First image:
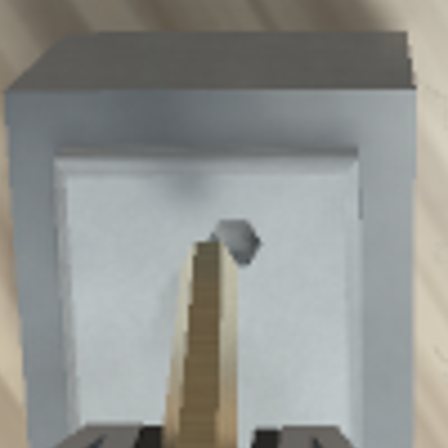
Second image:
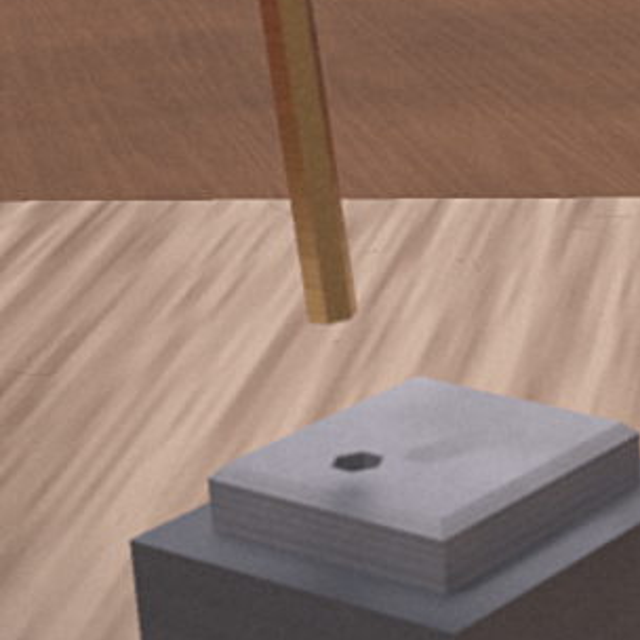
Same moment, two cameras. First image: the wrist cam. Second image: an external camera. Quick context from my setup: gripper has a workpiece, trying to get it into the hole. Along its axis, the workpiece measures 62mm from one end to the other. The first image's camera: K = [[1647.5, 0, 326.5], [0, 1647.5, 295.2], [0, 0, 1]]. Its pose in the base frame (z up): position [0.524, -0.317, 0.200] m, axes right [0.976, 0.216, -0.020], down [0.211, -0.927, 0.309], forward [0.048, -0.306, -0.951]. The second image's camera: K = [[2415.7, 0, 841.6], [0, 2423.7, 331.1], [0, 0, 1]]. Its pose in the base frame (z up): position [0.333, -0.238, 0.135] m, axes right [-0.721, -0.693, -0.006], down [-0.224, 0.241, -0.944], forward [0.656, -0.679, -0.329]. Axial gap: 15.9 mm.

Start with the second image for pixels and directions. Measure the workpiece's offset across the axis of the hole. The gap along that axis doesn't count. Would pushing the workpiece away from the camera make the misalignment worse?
No

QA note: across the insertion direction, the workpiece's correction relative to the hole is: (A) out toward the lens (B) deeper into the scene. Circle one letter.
B

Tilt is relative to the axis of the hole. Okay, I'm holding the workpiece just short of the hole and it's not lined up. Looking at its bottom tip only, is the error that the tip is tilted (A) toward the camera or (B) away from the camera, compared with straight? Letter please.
A

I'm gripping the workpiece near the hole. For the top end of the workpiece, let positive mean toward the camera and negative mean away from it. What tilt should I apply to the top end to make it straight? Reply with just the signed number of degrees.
2
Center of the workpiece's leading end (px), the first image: (209, 263)
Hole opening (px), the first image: (233, 243)
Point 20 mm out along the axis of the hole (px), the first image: (217, 307)
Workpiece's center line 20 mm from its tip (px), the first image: (205, 333)
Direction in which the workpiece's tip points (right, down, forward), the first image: [-0.05, -0.29, 0.96]
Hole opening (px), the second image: (357, 461)
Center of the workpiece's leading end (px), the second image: (333, 318)
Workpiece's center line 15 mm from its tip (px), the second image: (310, 166)
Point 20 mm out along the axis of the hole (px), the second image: (342, 269)
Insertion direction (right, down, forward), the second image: [0.01, 0.94, 0.33]
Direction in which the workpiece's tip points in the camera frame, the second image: [0.08, 0.95, 0.31]
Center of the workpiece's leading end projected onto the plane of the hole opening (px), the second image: (345, 472)
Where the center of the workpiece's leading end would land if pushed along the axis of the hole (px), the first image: (223, 216)

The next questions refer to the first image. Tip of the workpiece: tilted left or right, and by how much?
Left by 4°

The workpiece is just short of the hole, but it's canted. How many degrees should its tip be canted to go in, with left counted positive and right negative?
-4°
